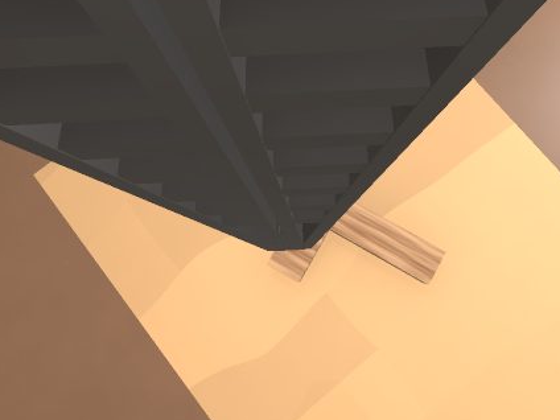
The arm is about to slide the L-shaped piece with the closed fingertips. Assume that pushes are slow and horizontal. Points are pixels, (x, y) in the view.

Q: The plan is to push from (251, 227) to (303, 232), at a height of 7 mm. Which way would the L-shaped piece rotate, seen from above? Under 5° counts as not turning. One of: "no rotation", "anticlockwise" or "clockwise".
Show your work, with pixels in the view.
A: In the view, it goes mostly right.
The center of mass is at (349, 236).
The push's line passes through the center of mass.
Pushing right, through the center of mass, slides it with almost no turn.
Answer: no rotation
